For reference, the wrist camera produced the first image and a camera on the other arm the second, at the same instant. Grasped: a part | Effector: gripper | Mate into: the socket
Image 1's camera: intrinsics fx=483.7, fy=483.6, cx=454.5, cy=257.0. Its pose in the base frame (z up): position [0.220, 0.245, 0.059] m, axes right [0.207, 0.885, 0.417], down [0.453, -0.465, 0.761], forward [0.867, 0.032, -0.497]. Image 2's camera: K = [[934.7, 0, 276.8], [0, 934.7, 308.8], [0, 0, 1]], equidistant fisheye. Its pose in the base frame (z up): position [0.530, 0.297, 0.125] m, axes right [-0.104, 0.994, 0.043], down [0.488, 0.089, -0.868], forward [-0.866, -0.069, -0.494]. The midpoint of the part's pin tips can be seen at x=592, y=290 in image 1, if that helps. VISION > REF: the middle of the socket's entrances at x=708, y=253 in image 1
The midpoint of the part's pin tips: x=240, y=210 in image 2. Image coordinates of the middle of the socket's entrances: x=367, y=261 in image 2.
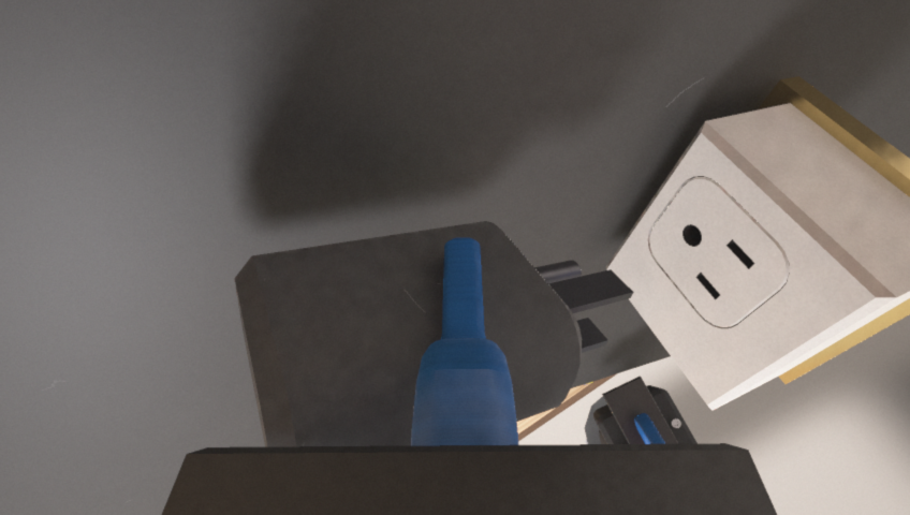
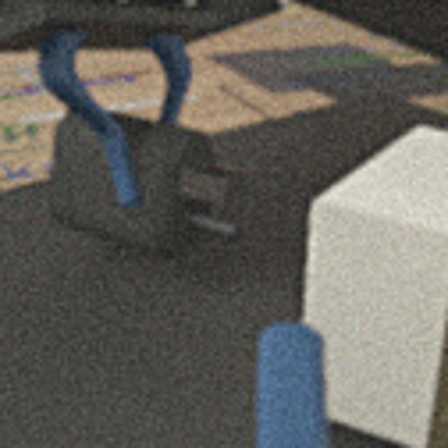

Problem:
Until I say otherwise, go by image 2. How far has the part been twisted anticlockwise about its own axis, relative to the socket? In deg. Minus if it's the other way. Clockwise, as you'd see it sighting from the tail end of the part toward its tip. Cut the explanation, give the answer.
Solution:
12
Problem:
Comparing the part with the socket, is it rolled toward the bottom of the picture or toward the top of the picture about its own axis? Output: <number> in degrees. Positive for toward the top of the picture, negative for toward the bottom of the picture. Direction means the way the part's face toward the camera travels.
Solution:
12
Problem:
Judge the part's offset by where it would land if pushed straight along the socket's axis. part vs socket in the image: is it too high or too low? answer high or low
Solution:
high
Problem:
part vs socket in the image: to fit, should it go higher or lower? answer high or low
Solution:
low
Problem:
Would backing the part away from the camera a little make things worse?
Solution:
Yes
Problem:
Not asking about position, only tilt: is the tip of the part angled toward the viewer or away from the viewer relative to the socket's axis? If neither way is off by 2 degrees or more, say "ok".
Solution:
toward
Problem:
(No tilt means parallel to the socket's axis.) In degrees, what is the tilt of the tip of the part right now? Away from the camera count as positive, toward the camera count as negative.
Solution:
-6°
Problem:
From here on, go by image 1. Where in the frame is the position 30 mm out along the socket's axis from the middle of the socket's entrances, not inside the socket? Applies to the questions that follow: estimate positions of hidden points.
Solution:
x=609, y=289
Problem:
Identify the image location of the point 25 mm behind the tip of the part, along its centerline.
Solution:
x=482, y=317
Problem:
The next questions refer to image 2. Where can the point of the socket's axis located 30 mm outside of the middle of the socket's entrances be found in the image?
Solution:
x=257, y=231
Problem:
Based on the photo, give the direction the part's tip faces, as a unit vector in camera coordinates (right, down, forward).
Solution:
[0.82, 0.28, -0.50]
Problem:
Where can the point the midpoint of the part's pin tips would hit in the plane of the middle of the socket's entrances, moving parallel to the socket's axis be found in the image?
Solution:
x=378, y=246
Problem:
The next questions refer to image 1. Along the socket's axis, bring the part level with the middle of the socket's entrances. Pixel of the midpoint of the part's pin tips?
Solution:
x=727, y=242
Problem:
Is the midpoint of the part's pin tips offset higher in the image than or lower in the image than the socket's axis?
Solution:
higher
